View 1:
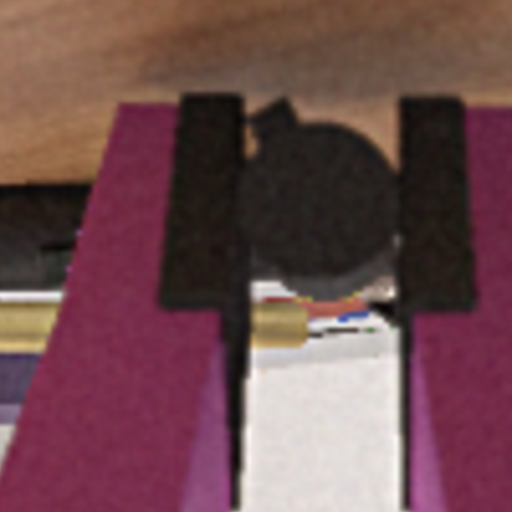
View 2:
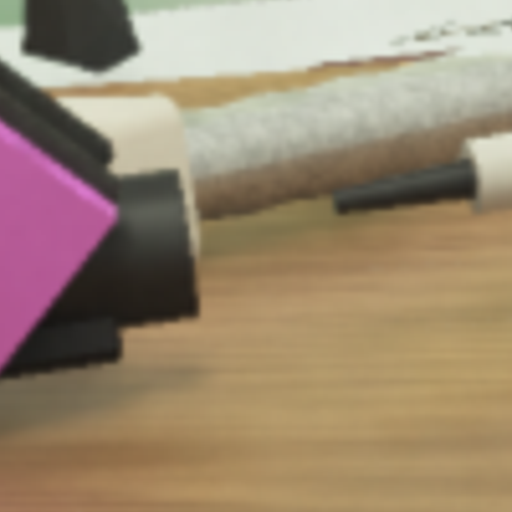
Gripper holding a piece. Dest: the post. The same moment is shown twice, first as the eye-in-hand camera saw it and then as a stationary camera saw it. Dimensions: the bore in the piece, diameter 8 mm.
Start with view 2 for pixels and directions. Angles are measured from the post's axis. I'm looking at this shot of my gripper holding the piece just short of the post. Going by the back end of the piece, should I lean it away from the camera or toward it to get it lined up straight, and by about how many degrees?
Toward the camera, 10°

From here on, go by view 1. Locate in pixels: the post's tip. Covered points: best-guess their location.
[366, 253]

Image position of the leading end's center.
[325, 234]

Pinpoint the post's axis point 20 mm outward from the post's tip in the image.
[325, 237]

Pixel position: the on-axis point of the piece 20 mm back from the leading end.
[321, 213]

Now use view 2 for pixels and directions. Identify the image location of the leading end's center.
[189, 242]

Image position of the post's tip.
[335, 202]

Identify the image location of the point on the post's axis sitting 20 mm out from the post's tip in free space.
[84, 246]

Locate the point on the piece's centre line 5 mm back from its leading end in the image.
[124, 252]

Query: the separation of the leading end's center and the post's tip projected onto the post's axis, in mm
12

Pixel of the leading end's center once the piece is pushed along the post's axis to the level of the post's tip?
[341, 215]

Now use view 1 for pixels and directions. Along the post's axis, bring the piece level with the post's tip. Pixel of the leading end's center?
[350, 244]
